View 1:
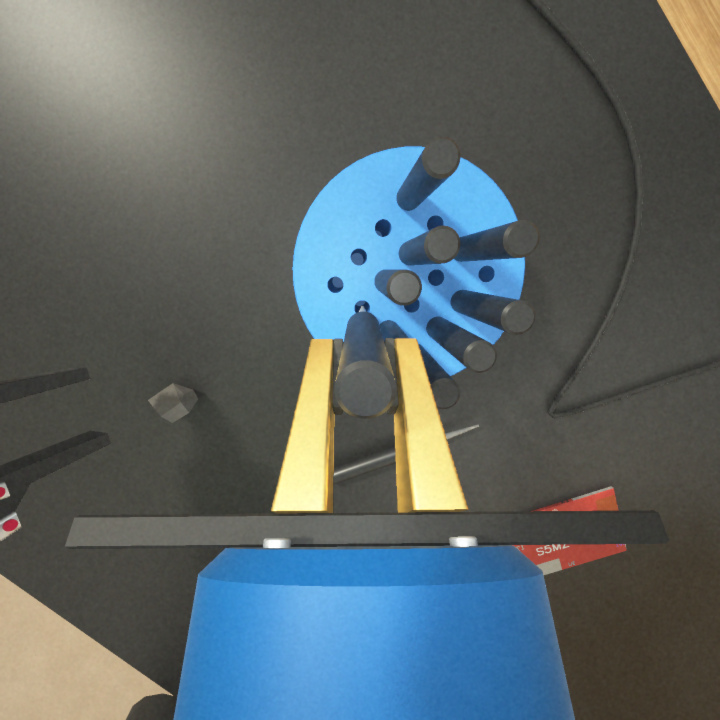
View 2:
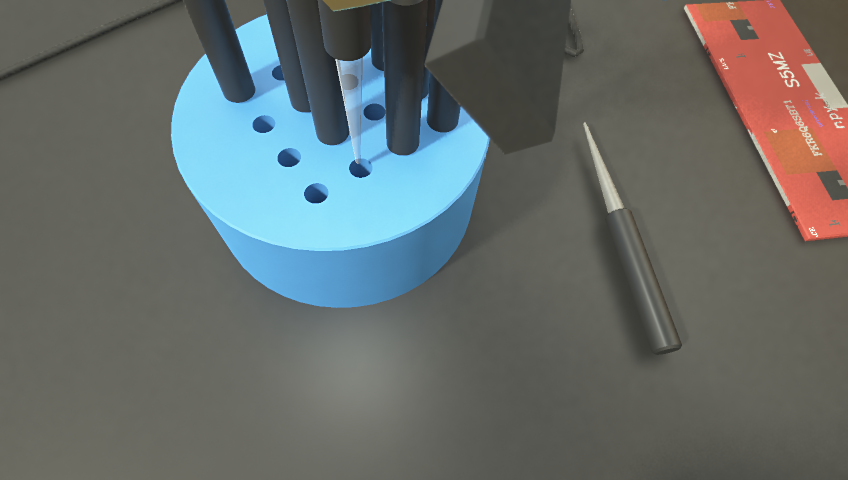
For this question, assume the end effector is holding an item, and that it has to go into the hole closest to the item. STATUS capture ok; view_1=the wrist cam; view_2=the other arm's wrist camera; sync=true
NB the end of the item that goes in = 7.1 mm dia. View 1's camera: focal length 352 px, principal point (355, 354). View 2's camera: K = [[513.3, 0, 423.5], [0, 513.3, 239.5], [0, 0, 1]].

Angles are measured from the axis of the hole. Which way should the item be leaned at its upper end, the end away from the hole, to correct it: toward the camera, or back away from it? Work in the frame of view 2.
Back away from it
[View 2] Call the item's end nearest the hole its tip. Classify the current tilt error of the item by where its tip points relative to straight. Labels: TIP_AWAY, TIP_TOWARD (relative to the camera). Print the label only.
TIP_AWAY
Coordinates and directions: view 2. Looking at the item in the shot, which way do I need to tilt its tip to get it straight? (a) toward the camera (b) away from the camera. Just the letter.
a
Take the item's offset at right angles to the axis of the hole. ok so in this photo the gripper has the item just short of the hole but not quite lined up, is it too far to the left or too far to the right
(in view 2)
too far to the left
